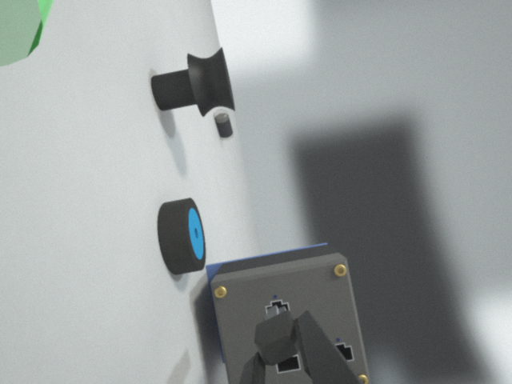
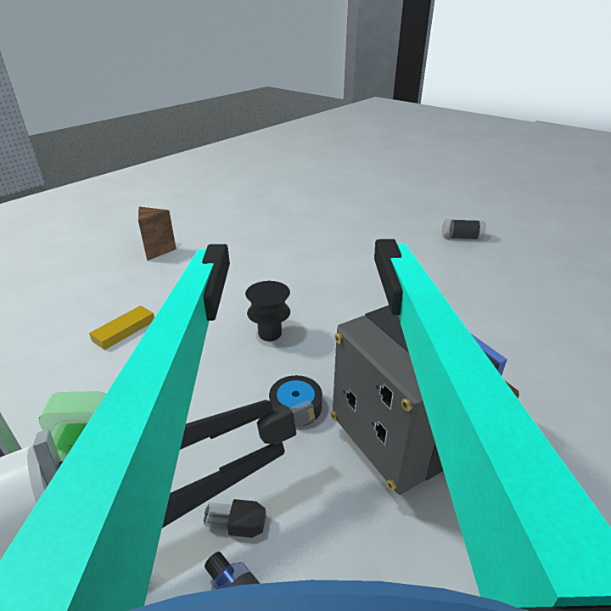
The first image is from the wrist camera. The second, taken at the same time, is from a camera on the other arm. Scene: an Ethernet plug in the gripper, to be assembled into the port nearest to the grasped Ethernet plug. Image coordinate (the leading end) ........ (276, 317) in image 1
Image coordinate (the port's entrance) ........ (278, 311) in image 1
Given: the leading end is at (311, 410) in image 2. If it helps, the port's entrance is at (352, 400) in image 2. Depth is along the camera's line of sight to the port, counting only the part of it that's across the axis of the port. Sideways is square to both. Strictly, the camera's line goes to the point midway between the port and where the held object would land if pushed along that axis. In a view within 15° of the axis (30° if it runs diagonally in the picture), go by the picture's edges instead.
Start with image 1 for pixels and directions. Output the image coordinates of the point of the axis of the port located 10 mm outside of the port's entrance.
(278, 318)

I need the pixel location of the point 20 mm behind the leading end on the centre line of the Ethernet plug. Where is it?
(278, 334)

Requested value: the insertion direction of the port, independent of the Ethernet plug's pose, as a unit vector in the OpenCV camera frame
[0.03, 0.03, 1.00]

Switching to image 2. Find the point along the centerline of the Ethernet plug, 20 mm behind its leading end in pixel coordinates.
(283, 422)

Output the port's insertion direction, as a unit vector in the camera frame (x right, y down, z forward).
[0.86, -0.29, 0.41]

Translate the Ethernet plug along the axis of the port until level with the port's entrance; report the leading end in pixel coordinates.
(346, 394)

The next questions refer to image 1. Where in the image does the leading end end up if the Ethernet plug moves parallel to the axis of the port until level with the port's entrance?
(275, 300)

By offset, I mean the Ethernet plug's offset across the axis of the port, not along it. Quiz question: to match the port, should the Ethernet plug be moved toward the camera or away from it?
Away from it

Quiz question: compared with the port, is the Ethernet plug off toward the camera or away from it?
Toward it

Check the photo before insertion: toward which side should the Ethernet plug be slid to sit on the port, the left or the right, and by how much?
The right, 1.0 mm

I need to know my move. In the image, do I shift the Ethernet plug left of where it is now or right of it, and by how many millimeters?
Right of it, 1.0 mm

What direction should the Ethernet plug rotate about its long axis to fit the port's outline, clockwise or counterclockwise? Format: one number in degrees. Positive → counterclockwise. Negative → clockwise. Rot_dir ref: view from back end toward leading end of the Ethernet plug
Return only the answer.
-16

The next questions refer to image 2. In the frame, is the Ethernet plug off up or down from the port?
up

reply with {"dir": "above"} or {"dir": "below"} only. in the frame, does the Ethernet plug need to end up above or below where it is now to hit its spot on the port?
{"dir": "below"}

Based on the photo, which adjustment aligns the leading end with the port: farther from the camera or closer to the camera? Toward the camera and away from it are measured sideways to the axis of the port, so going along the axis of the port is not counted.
Closer
